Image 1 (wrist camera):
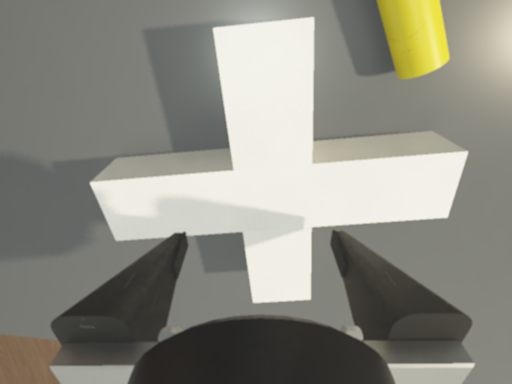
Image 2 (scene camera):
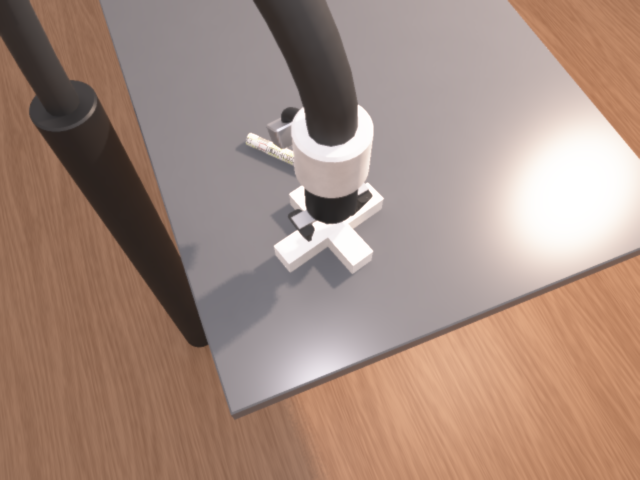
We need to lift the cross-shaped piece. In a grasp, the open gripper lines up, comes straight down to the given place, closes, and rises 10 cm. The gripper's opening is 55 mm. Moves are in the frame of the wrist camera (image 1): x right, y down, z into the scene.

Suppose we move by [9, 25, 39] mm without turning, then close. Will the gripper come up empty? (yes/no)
no
